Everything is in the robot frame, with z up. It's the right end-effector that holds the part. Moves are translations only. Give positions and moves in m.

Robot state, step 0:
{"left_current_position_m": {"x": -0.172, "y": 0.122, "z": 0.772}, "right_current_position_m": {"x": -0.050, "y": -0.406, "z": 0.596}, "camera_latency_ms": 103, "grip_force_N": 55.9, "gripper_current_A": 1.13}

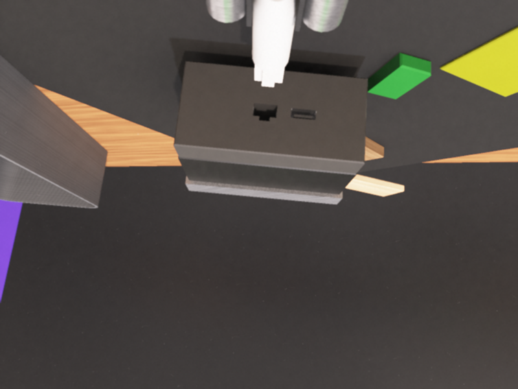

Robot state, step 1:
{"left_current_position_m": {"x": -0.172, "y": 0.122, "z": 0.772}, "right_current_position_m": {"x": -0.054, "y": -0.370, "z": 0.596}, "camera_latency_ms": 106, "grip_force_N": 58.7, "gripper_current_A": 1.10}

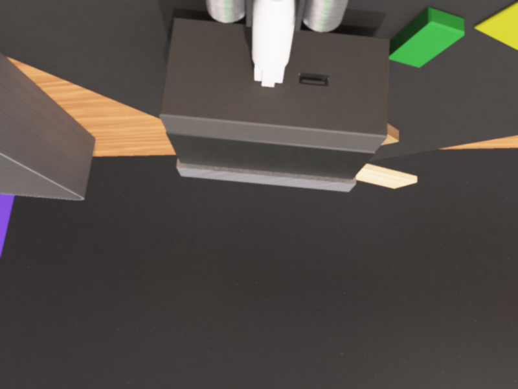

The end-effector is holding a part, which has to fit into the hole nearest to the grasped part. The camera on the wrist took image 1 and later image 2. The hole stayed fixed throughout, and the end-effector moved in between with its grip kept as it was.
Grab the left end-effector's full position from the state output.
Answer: {"x": -0.172, "y": 0.122, "z": 0.772}
